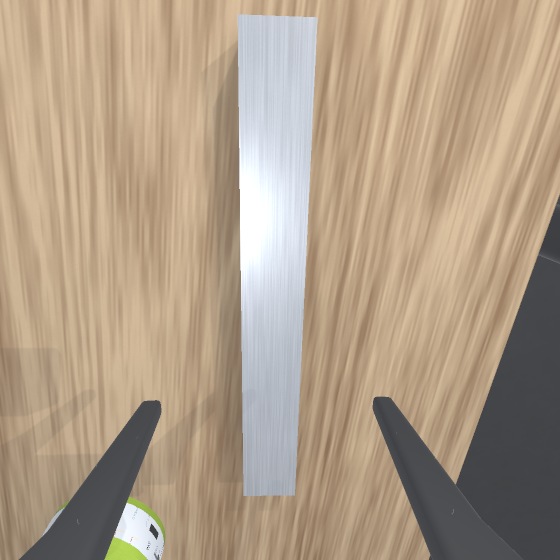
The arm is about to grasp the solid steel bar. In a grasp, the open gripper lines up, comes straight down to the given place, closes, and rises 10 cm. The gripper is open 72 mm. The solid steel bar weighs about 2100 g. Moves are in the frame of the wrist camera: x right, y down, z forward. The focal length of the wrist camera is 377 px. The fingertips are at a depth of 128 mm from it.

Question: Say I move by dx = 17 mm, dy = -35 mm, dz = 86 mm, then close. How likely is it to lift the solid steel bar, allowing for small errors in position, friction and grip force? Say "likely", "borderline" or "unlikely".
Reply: borderline

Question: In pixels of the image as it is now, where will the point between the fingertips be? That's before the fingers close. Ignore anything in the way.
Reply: (302, 293)

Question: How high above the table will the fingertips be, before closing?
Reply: 12 mm
